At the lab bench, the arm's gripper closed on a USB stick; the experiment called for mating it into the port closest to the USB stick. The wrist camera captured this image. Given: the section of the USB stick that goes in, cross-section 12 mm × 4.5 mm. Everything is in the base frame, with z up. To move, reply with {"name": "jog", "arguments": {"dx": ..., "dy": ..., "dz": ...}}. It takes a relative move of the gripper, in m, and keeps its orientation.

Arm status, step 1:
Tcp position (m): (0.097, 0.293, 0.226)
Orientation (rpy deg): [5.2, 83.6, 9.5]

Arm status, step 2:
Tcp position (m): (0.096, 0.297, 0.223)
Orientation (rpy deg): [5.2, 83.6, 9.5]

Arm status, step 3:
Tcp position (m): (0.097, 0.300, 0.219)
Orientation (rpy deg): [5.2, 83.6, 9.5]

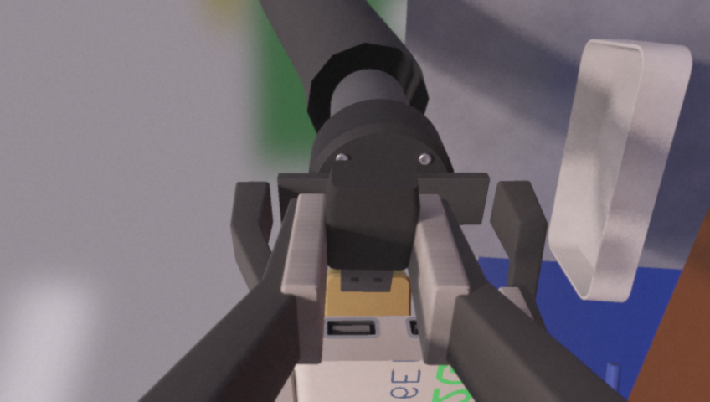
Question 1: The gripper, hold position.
{"name": "jog", "arguments": {"dx": 0.000, "dy": 0.000, "dz": 0.000}}
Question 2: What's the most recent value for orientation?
[5.2, 83.6, 9.5]
